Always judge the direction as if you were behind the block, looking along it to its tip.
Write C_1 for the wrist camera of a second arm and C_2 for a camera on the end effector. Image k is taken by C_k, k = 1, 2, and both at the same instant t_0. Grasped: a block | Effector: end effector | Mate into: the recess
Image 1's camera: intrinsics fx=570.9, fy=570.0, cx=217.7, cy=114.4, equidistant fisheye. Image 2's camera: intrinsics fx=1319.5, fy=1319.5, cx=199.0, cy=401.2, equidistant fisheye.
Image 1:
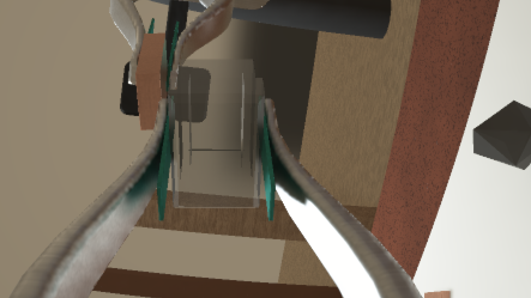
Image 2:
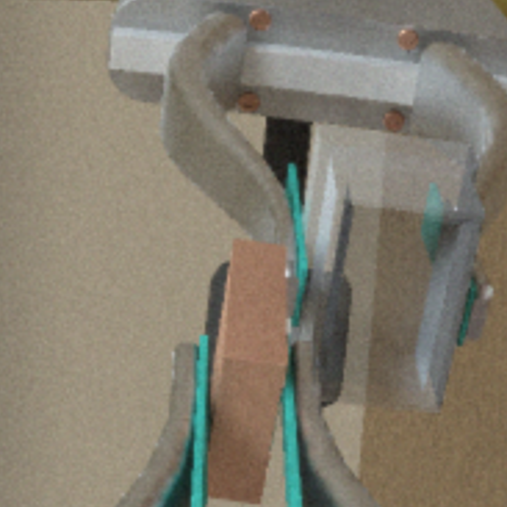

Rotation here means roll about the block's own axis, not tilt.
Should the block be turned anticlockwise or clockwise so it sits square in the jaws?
Anticlockwise
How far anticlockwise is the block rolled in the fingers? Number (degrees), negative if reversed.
-9
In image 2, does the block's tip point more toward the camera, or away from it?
Away
